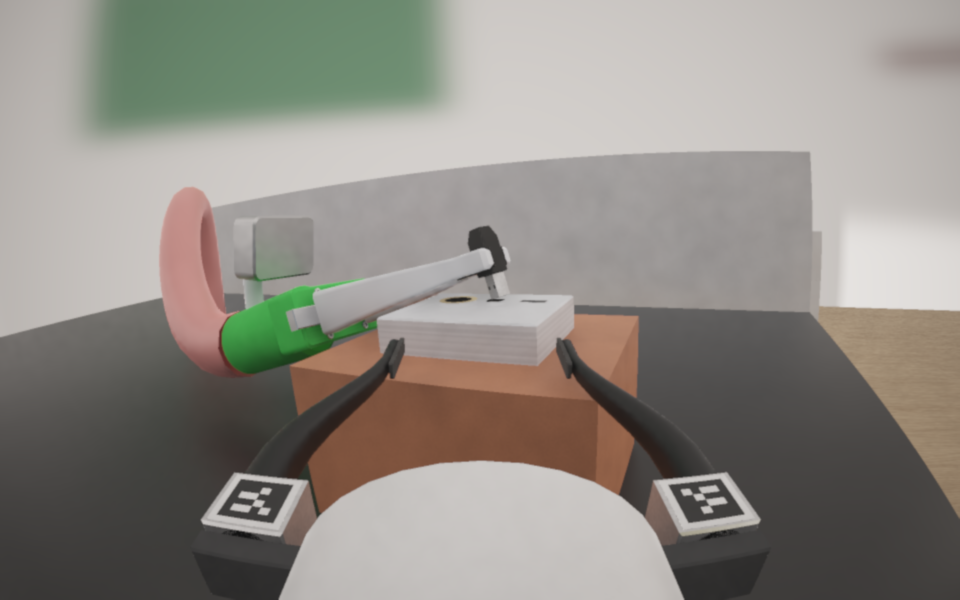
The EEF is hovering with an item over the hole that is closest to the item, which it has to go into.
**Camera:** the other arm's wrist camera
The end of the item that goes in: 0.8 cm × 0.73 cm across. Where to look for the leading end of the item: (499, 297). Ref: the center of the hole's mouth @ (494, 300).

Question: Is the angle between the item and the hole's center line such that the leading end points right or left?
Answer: Right
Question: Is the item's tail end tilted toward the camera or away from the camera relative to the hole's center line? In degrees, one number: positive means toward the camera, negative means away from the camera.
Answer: -9
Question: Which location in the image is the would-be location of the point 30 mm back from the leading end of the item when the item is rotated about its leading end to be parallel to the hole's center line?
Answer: (496, 237)
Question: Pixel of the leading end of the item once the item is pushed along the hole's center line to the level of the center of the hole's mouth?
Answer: (499, 299)
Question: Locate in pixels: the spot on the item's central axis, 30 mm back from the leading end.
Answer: (482, 240)
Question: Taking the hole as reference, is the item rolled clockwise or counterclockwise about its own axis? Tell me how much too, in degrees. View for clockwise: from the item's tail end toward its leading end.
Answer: Can't tell exactly from this view: somewhere between 29 deg clockwise and 1 deg counterclockwise. I'd look again from closer, or from another side.
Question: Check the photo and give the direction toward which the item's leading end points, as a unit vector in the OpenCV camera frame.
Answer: [0.29, 0.96, 0.01]
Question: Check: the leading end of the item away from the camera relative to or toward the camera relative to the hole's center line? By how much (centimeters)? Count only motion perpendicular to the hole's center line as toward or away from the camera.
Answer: Unclear from this view: probably between 0.40 cm toward and 0.80 cm away. A closer look or another angle would help.
